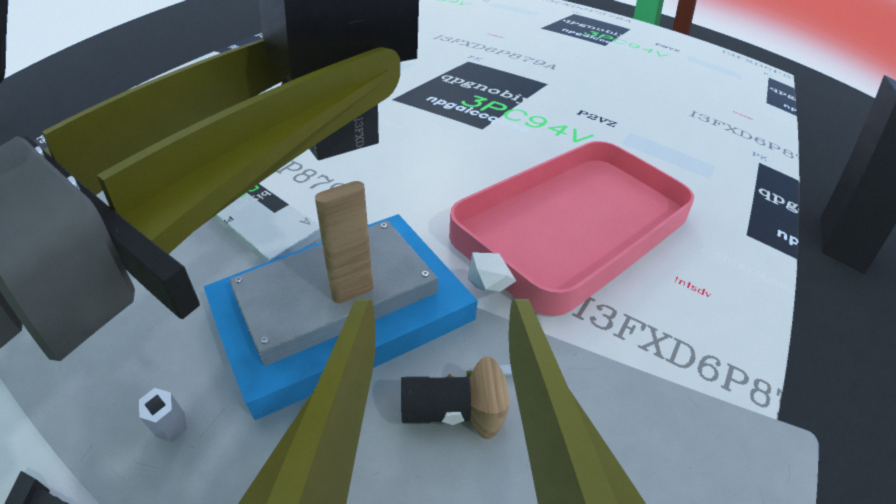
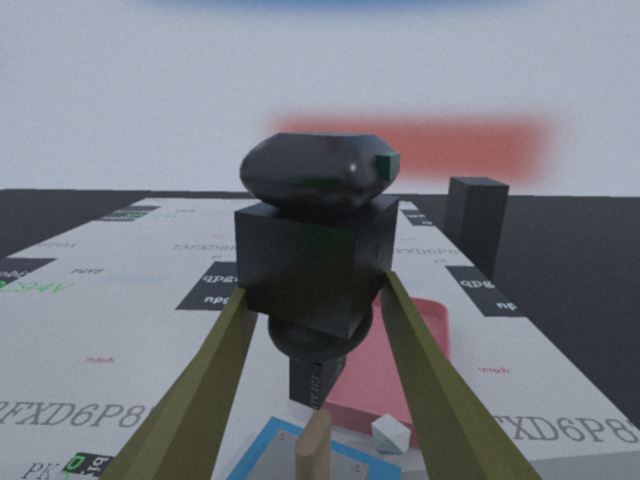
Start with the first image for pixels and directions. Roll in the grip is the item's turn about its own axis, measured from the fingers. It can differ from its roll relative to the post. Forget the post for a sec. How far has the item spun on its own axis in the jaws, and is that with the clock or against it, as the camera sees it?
25 degrees with the clock
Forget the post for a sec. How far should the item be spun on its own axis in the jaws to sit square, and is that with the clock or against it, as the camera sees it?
25 degrees against the clock
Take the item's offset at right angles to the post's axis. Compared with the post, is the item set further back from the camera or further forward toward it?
Further back
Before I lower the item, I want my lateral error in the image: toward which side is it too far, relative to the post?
The right.
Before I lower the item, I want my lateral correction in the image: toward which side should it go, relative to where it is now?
The left.
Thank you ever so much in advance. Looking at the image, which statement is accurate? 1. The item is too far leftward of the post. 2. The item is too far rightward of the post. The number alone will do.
2
